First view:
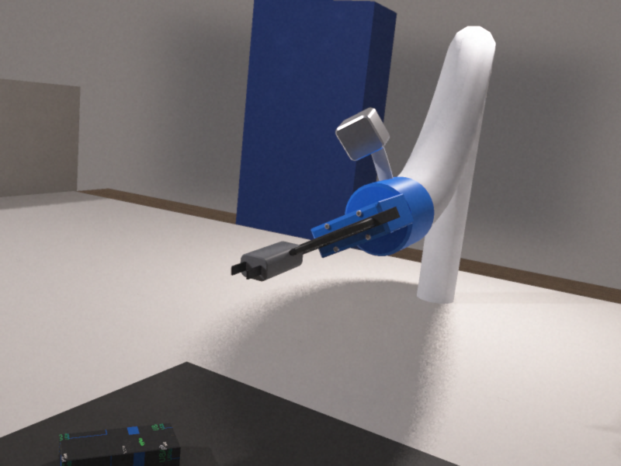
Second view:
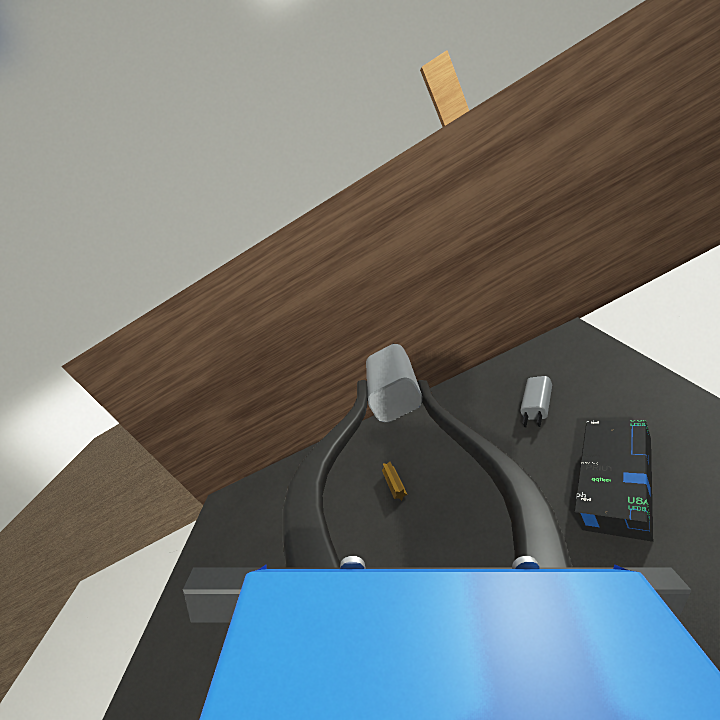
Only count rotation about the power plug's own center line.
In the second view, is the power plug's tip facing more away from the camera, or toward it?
Away
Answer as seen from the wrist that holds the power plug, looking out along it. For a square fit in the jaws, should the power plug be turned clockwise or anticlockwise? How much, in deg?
Clockwise, 29.5 degrees
